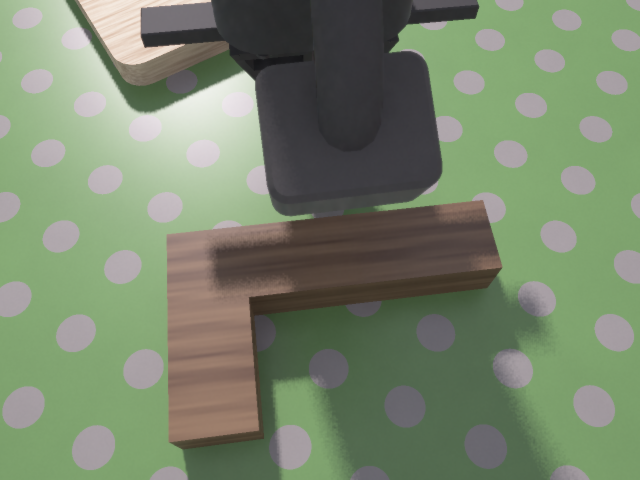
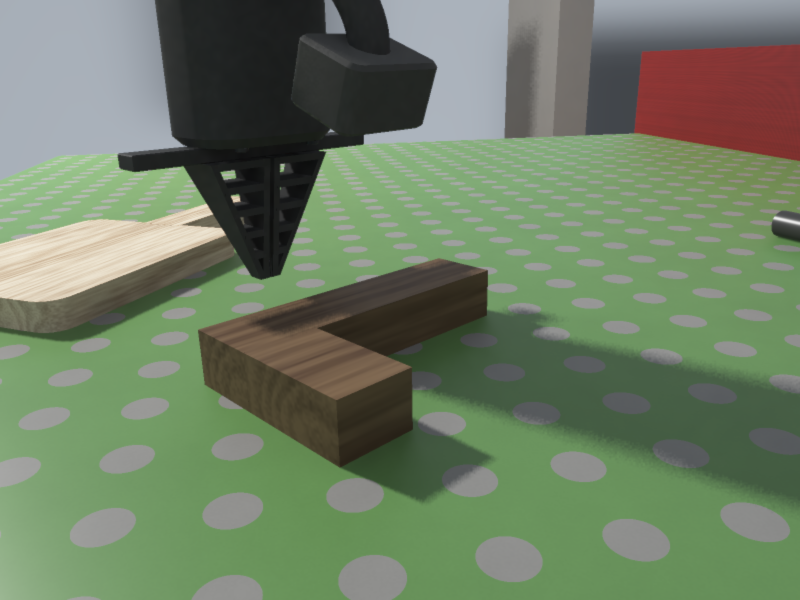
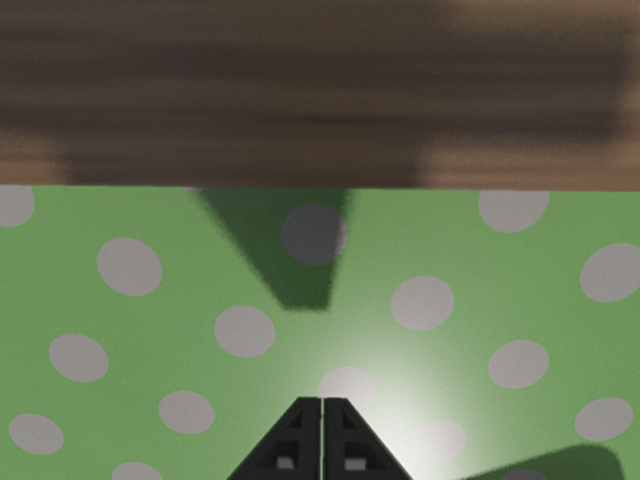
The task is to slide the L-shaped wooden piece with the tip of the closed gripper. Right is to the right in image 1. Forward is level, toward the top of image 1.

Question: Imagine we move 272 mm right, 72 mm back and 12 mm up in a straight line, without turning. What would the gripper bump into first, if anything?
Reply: Nothing
